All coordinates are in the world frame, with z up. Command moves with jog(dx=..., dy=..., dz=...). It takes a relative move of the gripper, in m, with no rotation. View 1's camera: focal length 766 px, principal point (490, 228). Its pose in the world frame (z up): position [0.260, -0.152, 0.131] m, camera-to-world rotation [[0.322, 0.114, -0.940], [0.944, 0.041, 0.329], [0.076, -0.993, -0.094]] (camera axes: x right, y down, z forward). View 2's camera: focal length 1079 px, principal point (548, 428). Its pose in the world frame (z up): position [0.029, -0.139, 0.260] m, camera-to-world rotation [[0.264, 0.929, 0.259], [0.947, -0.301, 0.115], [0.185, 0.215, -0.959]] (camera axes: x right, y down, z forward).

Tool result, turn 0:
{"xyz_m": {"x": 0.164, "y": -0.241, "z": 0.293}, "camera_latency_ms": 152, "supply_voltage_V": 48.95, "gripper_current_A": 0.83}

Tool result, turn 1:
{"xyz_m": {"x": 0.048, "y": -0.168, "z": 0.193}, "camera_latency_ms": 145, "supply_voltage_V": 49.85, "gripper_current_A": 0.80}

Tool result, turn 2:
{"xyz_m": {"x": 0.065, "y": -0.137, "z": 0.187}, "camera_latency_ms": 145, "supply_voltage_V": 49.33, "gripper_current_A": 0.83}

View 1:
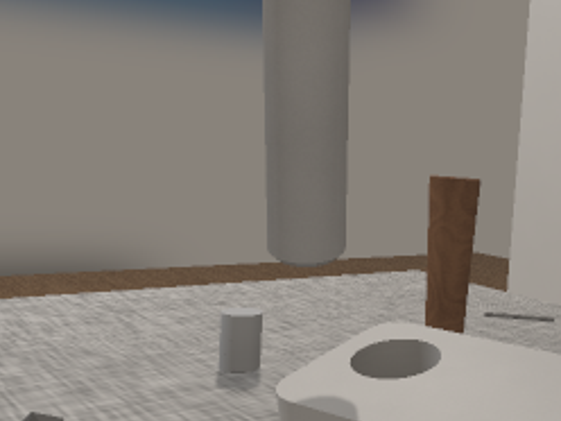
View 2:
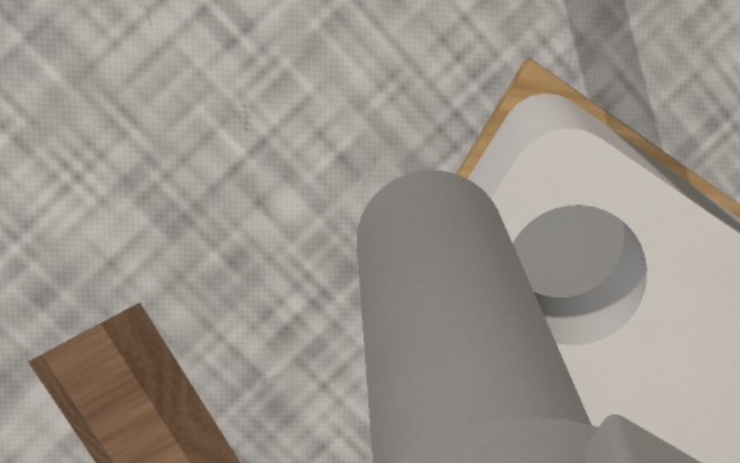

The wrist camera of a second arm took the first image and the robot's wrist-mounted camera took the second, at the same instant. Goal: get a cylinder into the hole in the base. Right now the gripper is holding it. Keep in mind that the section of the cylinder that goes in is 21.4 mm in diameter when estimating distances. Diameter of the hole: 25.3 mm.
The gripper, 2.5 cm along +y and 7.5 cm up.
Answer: jog(dx=0.000, dy=0.025, dz=0.075)
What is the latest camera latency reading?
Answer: 145 ms
